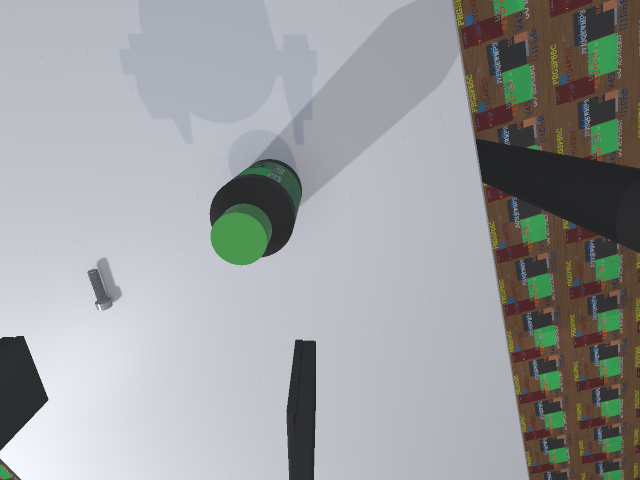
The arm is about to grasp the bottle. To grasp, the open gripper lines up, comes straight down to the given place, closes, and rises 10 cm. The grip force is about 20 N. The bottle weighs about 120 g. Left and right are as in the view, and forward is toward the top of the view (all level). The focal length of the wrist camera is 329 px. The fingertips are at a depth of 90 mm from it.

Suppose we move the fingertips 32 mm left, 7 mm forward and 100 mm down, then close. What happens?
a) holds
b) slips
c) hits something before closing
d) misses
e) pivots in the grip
c

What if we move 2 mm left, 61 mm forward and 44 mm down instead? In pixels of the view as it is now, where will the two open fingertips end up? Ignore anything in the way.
[83, 127] and [296, 129]

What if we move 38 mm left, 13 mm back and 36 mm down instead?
[28, 327] and [208, 329]
